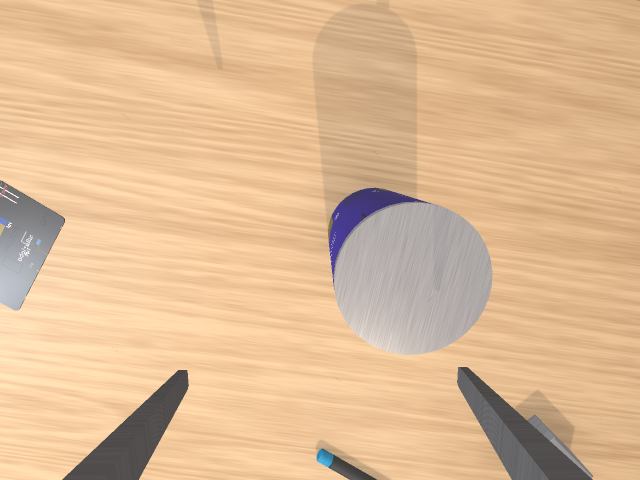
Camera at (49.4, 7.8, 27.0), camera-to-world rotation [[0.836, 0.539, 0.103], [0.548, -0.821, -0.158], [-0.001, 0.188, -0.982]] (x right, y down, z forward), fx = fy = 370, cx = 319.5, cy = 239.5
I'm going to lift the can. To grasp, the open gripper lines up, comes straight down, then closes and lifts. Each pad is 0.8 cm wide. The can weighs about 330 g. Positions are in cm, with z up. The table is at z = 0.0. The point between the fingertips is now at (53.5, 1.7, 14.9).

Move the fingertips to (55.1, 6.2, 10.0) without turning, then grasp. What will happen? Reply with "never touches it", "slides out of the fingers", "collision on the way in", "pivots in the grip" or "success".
success

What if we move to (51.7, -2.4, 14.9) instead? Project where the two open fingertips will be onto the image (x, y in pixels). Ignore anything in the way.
(94, 438) and (354, 435)

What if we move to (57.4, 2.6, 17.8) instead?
(286, 478) and (621, 474)
